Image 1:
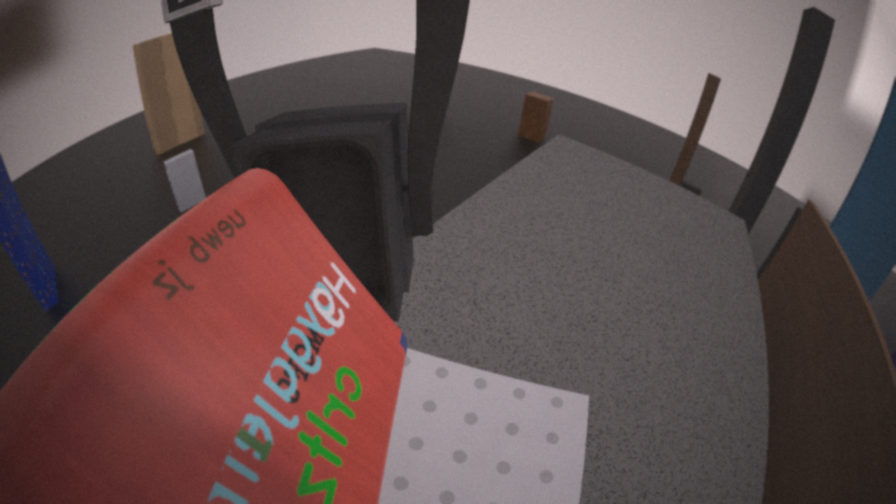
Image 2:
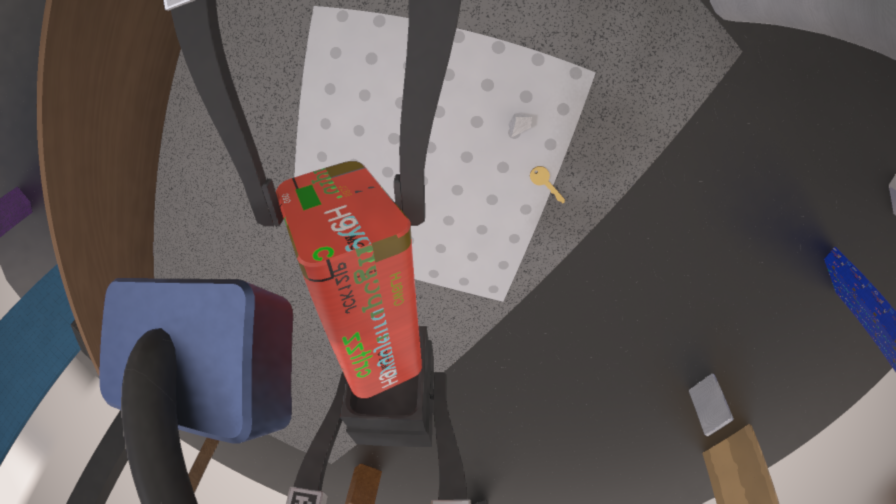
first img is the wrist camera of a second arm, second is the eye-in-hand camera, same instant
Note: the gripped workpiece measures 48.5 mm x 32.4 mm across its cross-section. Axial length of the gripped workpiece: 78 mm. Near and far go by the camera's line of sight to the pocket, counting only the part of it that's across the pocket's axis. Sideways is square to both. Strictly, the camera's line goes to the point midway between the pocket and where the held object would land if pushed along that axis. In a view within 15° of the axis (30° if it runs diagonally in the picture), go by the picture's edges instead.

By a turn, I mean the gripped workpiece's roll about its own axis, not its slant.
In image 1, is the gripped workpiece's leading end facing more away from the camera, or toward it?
Away
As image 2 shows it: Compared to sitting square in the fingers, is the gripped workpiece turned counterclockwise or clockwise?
Counterclockwise
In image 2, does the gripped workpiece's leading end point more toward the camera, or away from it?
Away
